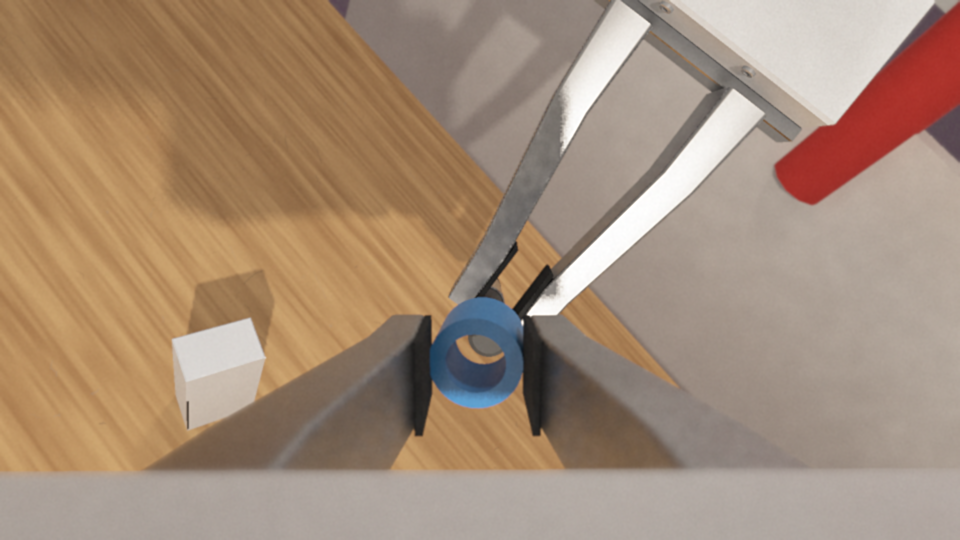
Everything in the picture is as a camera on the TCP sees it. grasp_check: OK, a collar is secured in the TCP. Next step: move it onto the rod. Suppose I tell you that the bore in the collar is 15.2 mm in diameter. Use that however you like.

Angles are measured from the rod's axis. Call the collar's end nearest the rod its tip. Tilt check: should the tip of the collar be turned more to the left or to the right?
left

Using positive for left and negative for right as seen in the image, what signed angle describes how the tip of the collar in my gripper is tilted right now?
-6°

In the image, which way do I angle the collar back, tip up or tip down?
Tip down

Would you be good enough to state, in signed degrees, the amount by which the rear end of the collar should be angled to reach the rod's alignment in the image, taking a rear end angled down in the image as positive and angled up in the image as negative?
-6°

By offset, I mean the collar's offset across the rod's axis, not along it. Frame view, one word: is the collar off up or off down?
up

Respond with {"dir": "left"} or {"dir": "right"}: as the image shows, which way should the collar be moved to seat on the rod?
{"dir": "right"}
